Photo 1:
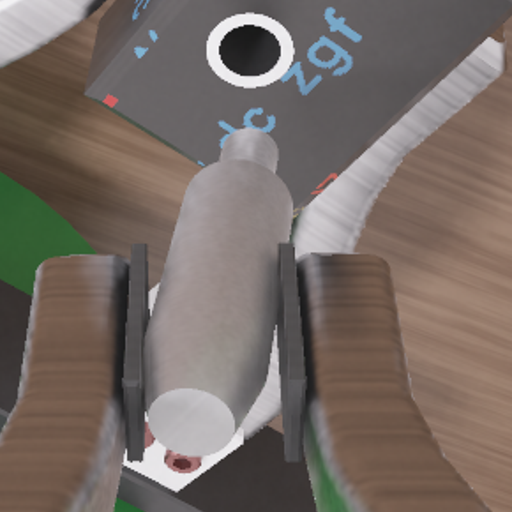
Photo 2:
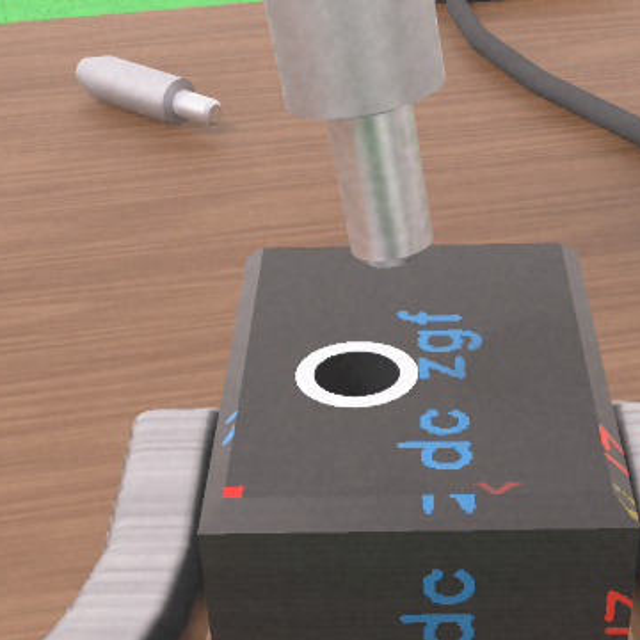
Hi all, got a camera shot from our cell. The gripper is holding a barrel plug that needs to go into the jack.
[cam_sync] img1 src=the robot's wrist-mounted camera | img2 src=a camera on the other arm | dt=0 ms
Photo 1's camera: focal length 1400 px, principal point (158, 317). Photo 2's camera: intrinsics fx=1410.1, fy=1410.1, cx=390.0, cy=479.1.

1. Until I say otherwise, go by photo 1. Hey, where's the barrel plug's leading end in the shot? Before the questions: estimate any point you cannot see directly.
(251, 149)
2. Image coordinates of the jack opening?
(249, 51)
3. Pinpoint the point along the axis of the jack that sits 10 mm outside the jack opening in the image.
(245, 110)
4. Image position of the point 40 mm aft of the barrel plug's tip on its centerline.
(194, 408)
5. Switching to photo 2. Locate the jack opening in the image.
(356, 373)
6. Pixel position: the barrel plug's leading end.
(394, 255)
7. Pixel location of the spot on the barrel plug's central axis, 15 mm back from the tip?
(353, 25)
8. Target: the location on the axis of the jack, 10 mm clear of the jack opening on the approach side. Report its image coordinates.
(352, 248)
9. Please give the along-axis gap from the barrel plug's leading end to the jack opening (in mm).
10.9 mm
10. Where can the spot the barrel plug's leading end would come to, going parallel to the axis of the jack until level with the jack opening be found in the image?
(397, 394)
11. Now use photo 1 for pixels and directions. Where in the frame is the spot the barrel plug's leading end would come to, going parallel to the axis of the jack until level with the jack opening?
(255, 83)
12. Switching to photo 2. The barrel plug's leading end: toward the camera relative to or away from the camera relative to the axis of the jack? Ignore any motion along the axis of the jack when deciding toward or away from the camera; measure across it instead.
Toward
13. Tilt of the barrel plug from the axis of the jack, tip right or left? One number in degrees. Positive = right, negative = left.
8
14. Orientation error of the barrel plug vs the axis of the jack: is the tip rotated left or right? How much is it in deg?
Right, 8°
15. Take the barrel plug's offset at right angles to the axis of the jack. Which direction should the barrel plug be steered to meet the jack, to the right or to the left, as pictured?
It should be steered to the left.
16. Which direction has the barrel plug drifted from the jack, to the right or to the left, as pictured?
It has drifted to the right.
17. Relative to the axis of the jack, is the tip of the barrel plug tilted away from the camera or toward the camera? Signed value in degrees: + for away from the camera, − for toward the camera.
-5
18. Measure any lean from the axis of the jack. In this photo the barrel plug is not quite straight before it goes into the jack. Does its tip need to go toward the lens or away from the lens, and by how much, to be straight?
Away from the lens, 5°
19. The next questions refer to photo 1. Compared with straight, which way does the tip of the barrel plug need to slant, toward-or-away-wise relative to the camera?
Toward the camera
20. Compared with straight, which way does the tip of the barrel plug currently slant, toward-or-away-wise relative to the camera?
Away from the camera
